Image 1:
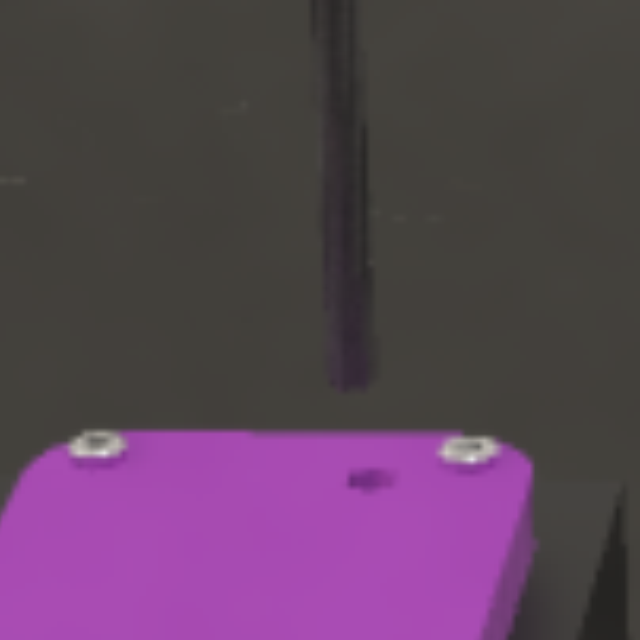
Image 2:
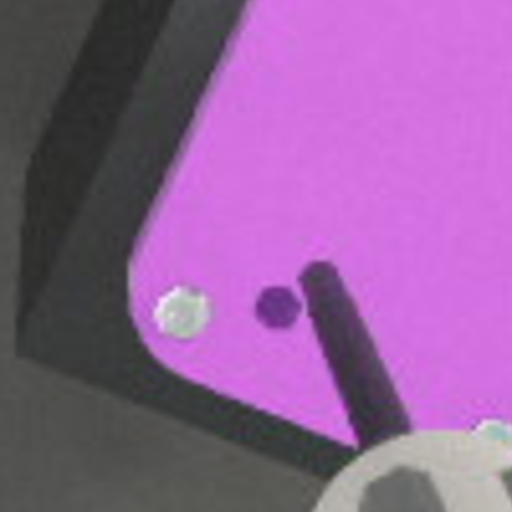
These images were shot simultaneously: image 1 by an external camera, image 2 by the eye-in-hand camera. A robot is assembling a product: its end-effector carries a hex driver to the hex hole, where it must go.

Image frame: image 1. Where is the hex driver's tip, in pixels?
x=352, y=383

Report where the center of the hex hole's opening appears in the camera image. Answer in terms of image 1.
x=372, y=479

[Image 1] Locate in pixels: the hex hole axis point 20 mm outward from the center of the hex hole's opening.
x=361, y=249

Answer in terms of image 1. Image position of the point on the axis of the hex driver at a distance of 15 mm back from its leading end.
x=344, y=207

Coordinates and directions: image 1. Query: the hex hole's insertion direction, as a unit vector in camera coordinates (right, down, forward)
[0.02, 0.97, 0.25]

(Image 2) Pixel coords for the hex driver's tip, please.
x=319, y=280

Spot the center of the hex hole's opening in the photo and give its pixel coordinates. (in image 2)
x=277, y=308

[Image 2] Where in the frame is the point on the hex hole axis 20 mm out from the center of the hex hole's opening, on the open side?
x=298, y=371

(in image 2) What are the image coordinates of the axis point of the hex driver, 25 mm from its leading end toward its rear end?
x=354, y=362

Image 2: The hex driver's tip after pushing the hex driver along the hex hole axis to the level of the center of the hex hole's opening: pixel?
x=306, y=249

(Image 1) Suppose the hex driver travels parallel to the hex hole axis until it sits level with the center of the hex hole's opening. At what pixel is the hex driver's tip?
x=358, y=510

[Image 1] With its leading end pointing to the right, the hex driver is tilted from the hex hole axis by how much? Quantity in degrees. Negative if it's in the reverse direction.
0

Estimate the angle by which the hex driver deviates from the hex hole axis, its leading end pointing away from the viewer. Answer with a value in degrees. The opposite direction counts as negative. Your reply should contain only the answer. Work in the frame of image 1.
0

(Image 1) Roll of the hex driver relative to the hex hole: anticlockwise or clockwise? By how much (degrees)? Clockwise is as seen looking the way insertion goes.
Unclear from this view: probably between 26 degrees clockwise and 2 degrees anticlockwise. I'd look again from closer, or from another side.

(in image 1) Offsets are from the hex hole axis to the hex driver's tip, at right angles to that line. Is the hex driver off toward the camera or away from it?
toward

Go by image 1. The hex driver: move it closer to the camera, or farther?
Farther

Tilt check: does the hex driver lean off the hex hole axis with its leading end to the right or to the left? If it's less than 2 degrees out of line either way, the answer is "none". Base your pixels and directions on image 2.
none

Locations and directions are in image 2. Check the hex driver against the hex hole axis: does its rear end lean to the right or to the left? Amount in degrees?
0 degrees
